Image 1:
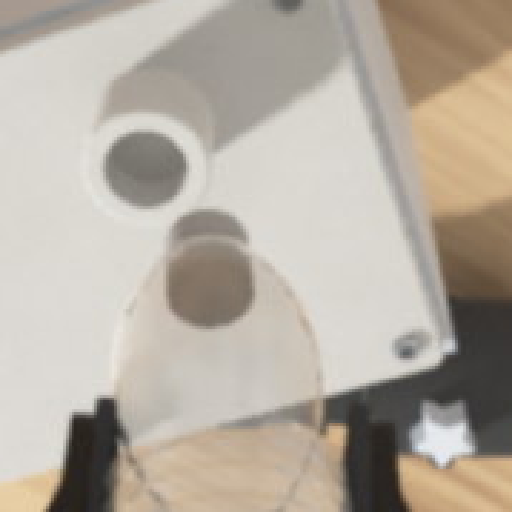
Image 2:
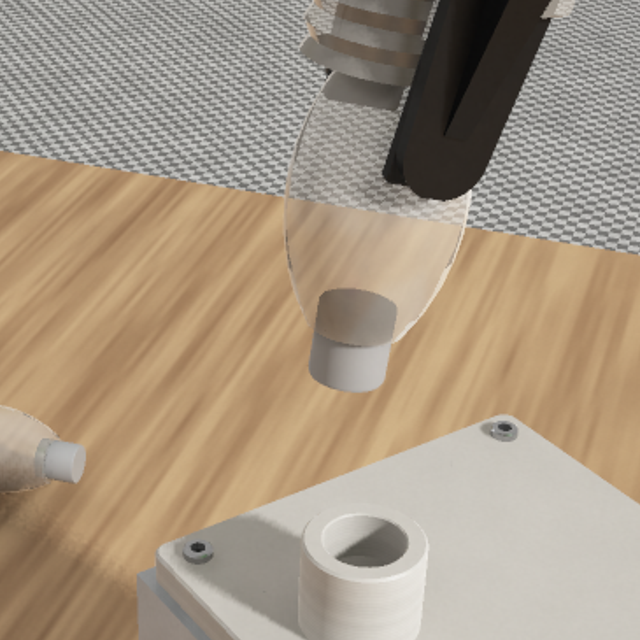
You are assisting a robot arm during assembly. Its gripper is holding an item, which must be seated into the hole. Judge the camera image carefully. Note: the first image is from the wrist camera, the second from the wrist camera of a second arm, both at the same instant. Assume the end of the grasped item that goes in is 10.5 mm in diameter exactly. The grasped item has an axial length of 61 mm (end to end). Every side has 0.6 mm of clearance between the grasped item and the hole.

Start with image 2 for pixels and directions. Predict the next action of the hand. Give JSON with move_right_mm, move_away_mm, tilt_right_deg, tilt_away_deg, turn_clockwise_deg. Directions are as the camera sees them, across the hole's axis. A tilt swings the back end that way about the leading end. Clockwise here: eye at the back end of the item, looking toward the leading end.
{"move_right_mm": 4.2, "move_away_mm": -8.1, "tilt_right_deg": -6, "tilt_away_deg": -7, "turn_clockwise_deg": 0}
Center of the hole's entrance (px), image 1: (146,170)
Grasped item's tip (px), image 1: (206,241)
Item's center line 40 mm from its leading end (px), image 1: (223,472)
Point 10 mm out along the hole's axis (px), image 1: (141,204)
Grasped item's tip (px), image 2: (345,375)
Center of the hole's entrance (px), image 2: (364,539)
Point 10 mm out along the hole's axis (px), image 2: (369,481)
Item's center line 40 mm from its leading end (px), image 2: (396,88)
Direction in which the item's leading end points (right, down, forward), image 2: [-0.11, 0.88, 0.46]
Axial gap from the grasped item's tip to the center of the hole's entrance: 21.7 mm
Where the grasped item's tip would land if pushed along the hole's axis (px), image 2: (337,502)
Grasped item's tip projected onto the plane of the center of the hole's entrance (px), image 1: (211,162)
